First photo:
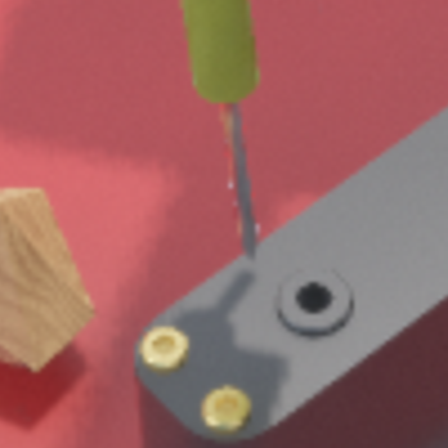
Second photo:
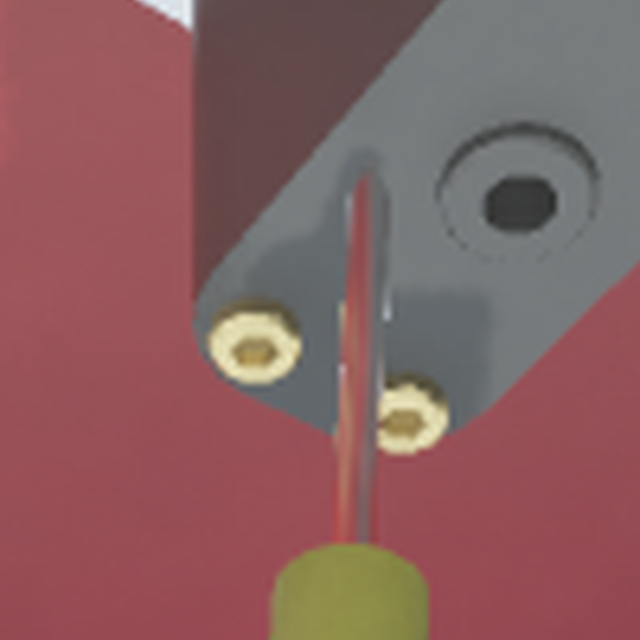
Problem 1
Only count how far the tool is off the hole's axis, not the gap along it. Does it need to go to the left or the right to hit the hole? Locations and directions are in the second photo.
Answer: right
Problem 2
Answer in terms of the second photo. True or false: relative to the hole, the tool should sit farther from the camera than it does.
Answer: True
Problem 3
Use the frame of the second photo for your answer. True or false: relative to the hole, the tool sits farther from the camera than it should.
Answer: False
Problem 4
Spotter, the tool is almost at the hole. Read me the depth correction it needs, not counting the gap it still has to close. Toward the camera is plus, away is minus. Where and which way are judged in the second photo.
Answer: -5 mm
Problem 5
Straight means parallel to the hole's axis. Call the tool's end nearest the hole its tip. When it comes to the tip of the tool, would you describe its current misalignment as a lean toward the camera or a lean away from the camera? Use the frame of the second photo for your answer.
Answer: Away
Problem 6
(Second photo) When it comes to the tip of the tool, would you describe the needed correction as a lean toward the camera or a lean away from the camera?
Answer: Toward
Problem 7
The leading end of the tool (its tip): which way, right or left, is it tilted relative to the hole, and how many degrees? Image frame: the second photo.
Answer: Right, 3.7°
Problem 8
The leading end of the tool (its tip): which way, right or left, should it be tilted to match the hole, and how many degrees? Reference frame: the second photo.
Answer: Left, 3.7°
